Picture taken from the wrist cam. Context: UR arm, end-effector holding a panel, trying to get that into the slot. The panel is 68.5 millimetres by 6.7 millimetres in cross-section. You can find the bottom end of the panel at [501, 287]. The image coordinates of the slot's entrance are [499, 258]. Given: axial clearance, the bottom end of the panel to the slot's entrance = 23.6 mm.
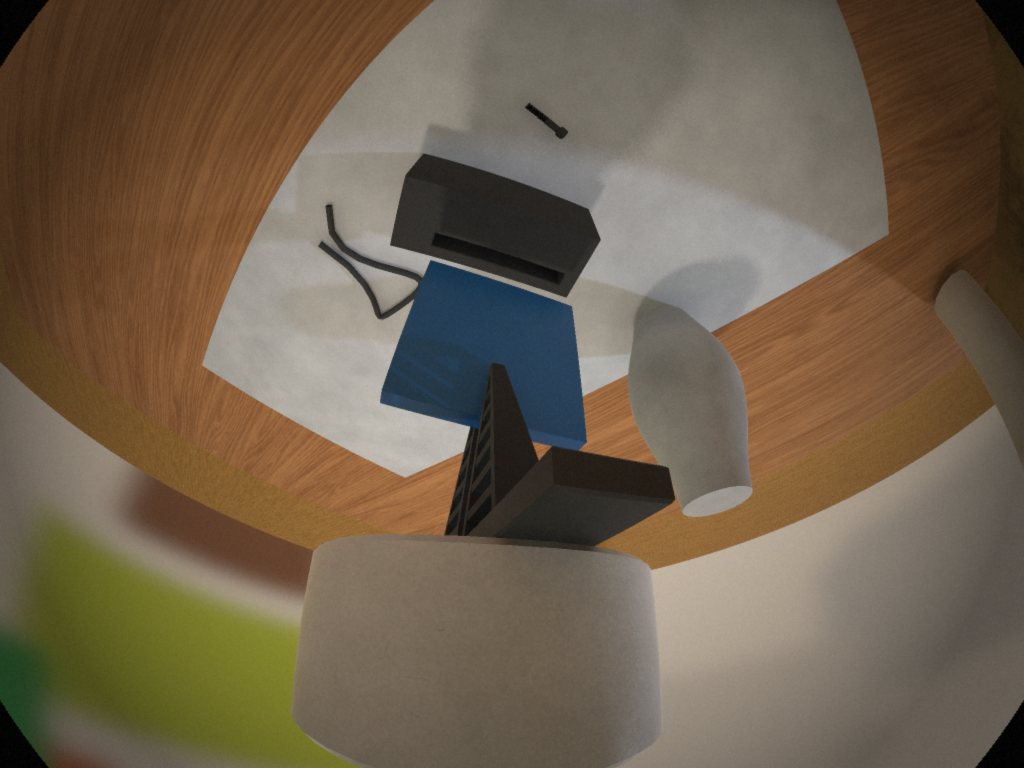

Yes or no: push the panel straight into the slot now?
No. Move the panel 1.7 mm left and 1.4 mm to the near side. Then guide it straight in.
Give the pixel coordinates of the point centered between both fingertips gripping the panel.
[491, 376]
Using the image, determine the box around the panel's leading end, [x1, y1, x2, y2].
[427, 259, 572, 315]
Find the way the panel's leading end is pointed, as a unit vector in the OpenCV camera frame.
[0.04, -0.76, 0.65]
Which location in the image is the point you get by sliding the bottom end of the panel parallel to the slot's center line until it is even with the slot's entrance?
[502, 261]
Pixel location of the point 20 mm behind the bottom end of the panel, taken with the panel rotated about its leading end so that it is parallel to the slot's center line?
[499, 315]
